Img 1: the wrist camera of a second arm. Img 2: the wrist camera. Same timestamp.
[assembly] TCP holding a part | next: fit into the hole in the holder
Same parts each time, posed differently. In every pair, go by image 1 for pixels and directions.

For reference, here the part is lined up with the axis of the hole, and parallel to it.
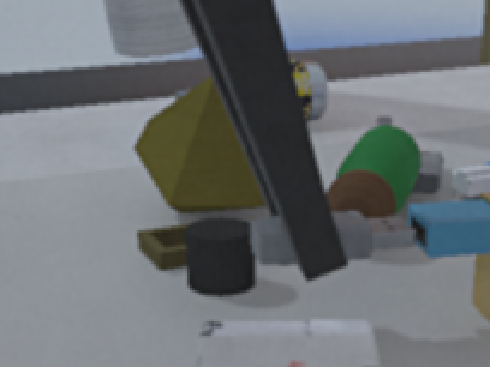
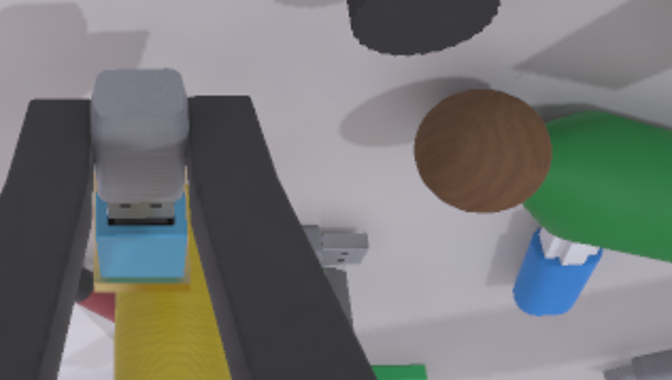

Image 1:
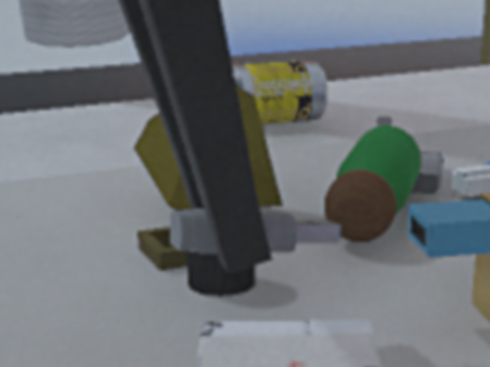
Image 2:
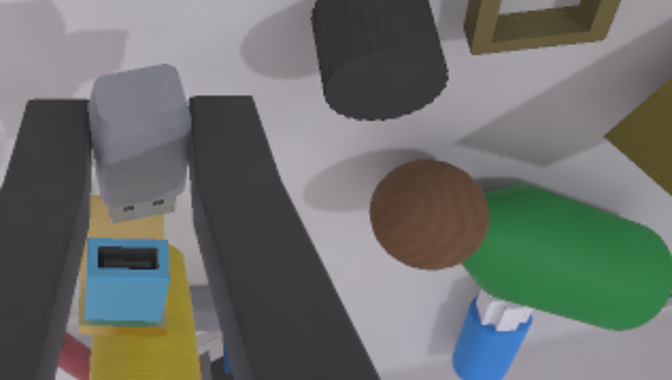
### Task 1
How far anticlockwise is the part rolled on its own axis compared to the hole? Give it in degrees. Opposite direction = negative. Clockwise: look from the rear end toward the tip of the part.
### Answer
+11

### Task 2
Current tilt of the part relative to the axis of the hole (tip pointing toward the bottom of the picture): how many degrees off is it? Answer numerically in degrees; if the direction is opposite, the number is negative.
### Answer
+4

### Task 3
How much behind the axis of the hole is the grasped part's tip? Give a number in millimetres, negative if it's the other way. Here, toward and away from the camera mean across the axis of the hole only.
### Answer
+1

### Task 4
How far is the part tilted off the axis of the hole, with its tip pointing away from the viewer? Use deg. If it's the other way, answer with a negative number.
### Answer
+6
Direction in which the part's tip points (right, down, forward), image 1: [0.92, -0.04, 0.39]

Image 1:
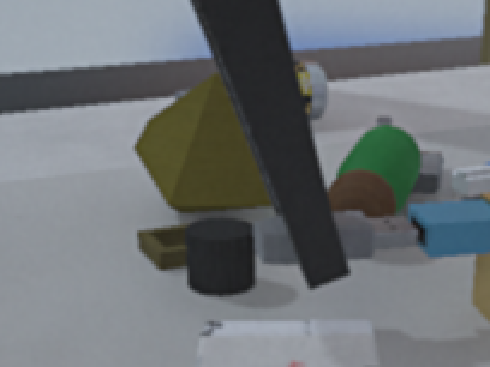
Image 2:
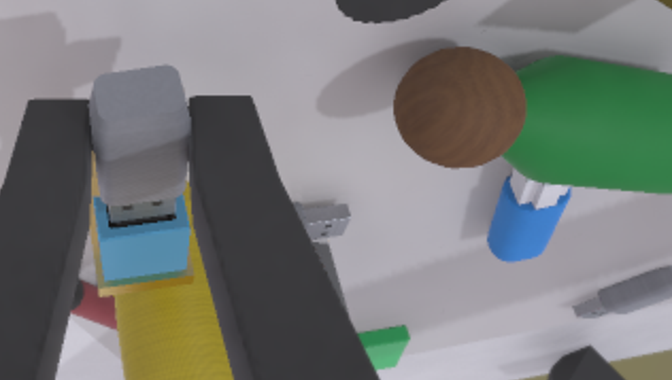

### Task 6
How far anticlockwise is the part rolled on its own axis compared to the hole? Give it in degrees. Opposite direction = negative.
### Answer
0

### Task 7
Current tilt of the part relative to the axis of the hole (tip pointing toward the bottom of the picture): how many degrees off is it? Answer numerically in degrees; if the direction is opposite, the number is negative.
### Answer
0

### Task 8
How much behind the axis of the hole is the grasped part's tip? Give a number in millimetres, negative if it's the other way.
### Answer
0

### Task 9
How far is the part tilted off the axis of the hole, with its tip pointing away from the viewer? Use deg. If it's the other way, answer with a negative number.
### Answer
0
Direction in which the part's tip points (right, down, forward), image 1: [0.95, -0.10, 0.28]

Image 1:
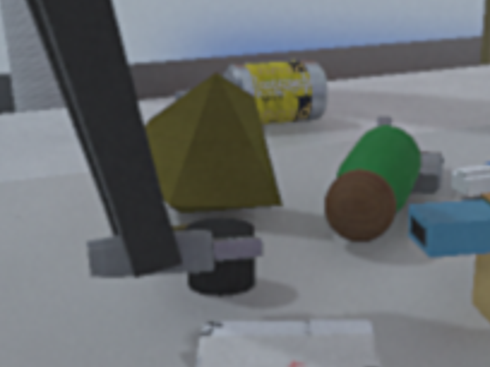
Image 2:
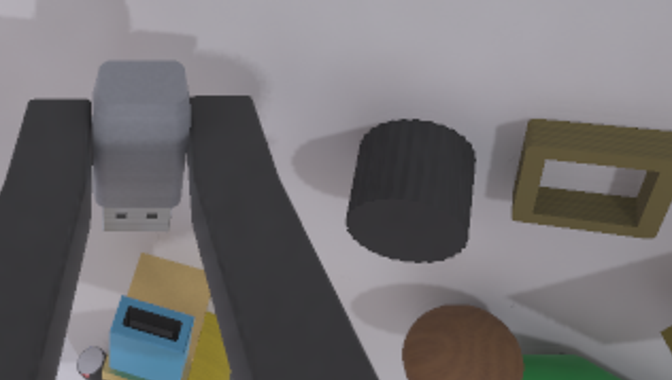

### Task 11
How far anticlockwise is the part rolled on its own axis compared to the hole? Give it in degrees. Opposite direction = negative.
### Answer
+17

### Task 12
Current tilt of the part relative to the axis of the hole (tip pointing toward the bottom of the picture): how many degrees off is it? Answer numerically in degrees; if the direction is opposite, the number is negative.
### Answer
0

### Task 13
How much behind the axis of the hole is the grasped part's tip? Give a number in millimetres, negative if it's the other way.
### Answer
-5

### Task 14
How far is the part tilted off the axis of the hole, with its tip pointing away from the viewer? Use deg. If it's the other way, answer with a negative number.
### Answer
0
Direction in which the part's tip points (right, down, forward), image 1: [0.95, -0.10, 0.28]

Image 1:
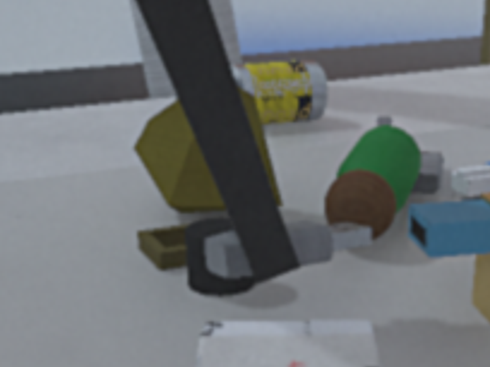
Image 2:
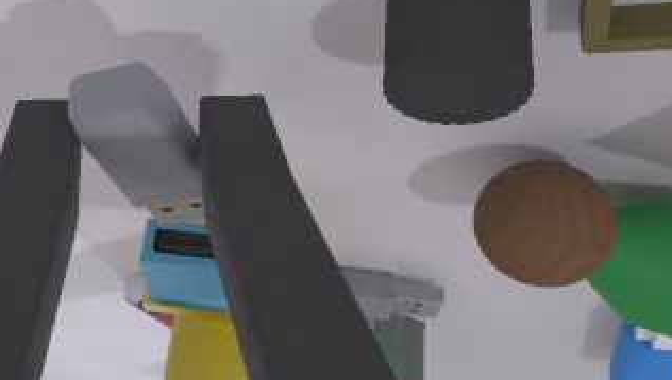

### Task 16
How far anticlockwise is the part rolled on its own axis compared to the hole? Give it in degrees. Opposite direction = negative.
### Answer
+10

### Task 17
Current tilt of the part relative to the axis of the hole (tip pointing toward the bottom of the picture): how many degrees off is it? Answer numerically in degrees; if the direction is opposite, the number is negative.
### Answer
-5

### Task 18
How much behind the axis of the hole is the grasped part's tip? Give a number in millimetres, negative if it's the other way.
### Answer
+2

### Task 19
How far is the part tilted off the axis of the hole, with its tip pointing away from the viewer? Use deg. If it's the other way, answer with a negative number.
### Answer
+13
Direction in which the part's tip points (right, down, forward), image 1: [0.85, -0.20, 0.49]

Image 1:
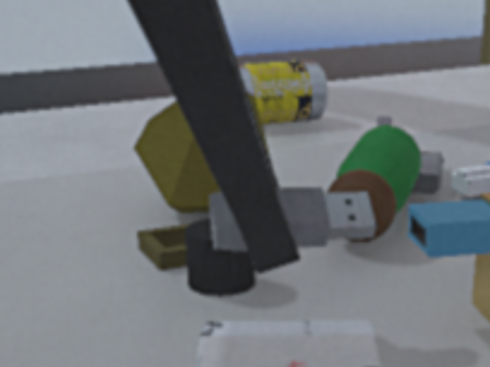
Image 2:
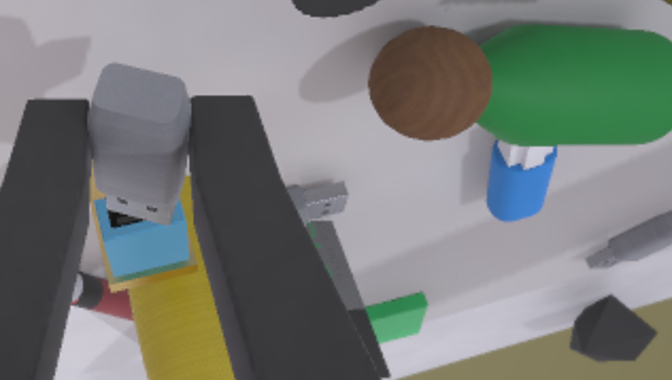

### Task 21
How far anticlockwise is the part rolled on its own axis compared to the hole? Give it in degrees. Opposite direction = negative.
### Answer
-30

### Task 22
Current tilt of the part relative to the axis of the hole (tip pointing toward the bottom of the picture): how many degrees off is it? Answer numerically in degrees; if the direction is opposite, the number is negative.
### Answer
+2

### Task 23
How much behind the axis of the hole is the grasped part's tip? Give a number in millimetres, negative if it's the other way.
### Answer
-2

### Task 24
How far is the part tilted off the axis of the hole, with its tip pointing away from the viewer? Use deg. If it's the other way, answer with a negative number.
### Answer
-4
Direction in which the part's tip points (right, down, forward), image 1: [0.97, -0.07, 0.23]
